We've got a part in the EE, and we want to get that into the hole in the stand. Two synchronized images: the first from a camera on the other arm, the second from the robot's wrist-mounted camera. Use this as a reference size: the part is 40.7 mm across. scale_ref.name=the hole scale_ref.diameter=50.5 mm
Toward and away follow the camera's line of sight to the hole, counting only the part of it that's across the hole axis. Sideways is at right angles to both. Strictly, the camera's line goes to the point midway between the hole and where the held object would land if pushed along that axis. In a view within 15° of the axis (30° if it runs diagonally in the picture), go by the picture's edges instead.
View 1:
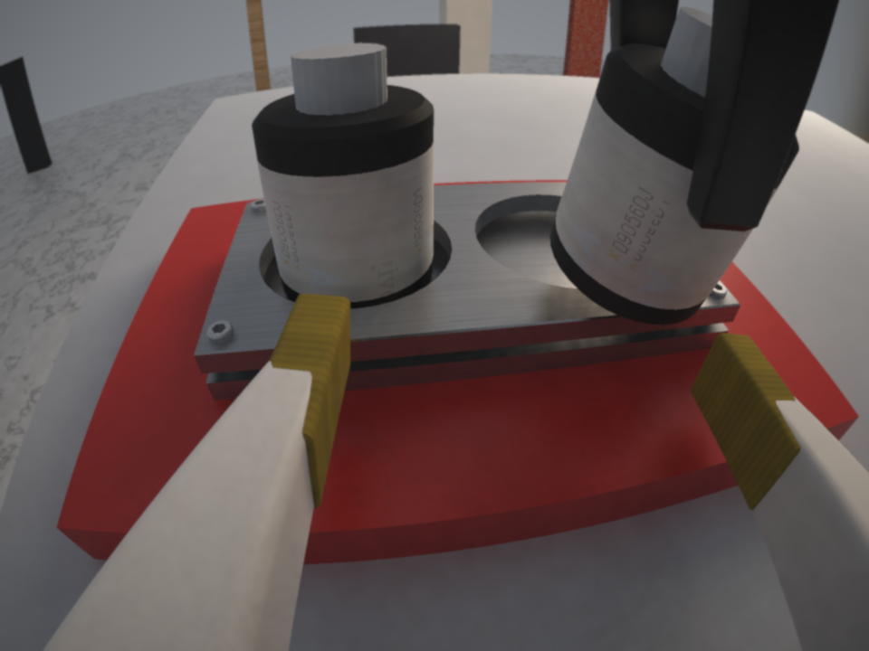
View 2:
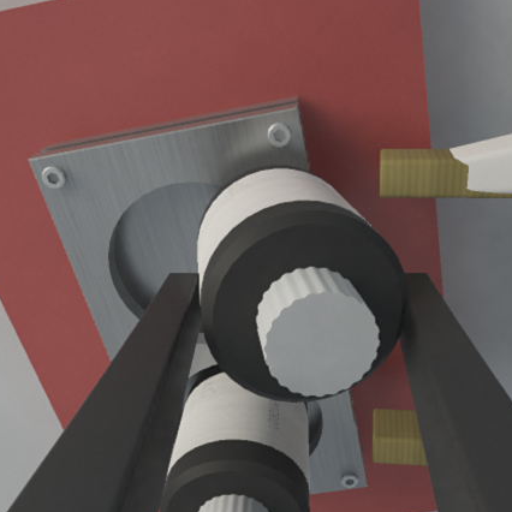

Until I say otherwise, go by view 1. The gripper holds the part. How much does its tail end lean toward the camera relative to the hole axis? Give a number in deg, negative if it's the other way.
7
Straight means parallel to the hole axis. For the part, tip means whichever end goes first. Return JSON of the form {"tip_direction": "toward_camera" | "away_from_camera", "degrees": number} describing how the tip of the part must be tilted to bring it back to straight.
{"tip_direction": "toward_camera", "degrees": 7}
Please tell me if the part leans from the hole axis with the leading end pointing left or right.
Left
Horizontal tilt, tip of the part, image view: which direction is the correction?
Right
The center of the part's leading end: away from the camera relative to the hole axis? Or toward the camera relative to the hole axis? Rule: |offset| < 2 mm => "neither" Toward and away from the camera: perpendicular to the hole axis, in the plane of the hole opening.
Toward
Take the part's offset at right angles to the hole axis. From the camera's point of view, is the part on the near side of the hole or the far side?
The near side.
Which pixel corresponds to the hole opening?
[564, 234]
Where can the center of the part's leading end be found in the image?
[627, 263]
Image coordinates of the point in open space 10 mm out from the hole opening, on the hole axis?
[570, 202]
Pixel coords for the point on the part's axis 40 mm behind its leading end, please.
[695, 119]
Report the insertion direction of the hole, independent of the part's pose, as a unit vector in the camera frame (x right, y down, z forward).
[-0.01, 0.75, 0.66]
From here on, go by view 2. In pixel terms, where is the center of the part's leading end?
[275, 241]
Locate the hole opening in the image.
[199, 268]
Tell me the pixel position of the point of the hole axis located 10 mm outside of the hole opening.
[193, 285]
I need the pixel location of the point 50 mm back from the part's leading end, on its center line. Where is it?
[311, 321]
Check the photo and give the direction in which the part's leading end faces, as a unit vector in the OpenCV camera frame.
[-0.17, -0.38, 0.91]
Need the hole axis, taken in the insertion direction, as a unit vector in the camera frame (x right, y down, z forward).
[0.00, -0.48, 0.88]
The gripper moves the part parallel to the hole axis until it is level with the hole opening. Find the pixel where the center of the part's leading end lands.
[276, 232]
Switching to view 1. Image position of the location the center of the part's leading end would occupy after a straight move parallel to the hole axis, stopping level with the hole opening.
[622, 283]
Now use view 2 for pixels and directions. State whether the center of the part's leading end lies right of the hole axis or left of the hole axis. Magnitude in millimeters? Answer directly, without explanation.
Right, 19 mm
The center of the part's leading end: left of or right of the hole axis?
Right
